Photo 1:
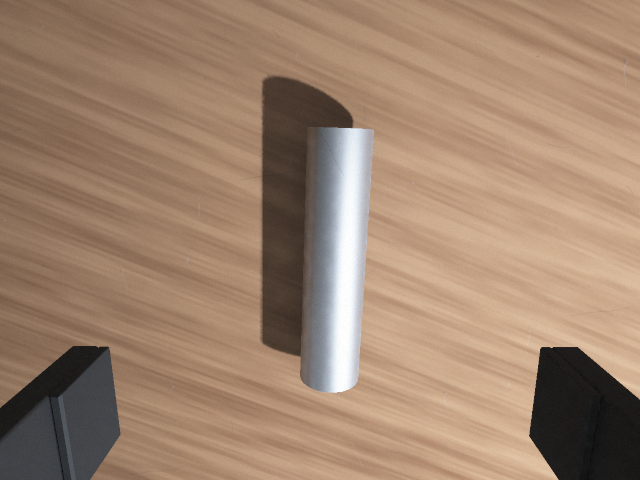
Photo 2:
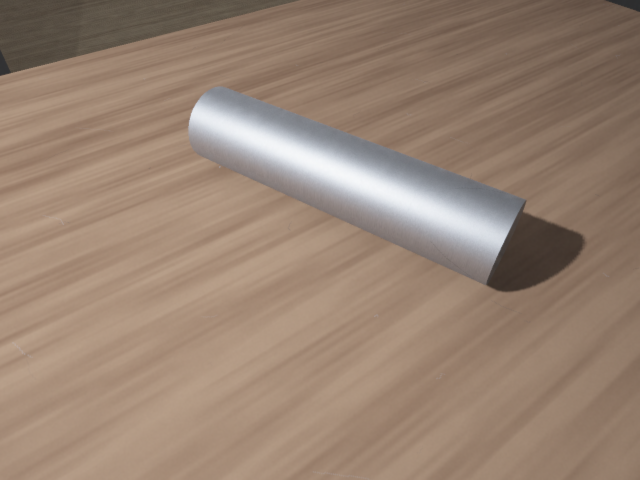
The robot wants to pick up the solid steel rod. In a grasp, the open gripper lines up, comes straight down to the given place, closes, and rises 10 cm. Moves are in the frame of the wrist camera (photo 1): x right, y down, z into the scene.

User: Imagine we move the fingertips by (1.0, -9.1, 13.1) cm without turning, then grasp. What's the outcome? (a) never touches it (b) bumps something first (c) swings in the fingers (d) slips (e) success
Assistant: d

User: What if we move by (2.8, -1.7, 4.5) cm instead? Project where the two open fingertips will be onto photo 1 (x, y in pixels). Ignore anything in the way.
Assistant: (263, 293) and (552, 293)

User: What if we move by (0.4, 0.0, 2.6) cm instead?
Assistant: (172, 359) and (504, 360)
